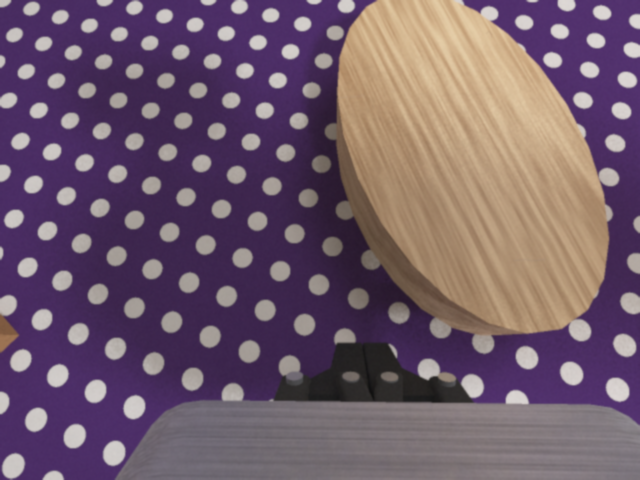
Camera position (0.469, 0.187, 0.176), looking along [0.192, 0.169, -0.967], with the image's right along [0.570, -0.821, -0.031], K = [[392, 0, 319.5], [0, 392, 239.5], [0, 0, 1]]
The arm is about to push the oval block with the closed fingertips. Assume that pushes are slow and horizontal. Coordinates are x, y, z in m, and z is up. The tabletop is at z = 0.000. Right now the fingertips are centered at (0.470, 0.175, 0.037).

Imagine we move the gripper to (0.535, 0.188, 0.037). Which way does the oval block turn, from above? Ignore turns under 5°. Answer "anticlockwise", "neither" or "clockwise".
neither

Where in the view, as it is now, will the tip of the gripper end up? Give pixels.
(429, 192)
